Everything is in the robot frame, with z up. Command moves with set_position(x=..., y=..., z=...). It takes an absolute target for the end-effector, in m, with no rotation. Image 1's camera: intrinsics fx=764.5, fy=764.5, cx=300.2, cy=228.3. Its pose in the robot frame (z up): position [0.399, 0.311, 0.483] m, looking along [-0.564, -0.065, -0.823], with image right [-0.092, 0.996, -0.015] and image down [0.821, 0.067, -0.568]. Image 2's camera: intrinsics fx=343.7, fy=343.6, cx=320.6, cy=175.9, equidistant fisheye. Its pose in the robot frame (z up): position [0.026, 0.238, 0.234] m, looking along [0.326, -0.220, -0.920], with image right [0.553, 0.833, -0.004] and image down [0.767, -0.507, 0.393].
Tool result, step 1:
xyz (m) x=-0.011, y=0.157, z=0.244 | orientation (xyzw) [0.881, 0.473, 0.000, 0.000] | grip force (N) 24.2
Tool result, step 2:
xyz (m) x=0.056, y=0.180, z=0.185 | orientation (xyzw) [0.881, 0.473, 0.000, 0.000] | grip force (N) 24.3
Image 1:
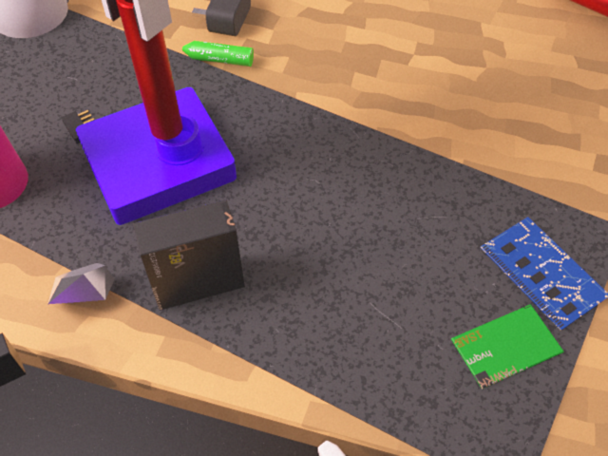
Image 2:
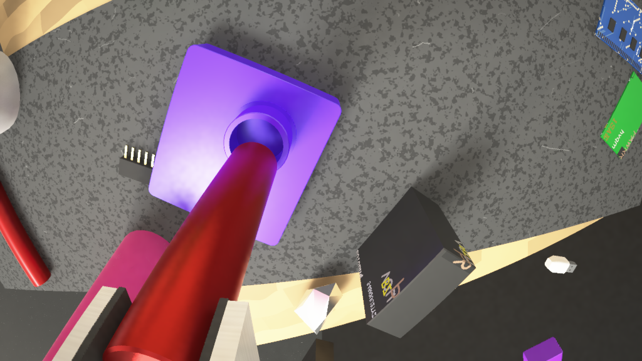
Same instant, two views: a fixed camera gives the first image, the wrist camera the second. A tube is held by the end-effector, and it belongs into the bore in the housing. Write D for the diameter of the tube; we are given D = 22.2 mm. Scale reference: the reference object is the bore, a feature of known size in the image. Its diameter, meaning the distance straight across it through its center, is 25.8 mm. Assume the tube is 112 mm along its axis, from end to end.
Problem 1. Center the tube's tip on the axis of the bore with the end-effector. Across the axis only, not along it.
set_position(x=0.050, y=0.184, z=0.185)
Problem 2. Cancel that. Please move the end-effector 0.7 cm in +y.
set_position(x=0.056, y=0.187, z=0.185)
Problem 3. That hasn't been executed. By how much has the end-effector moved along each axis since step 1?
x=0.067, y=0.023, z=-0.059
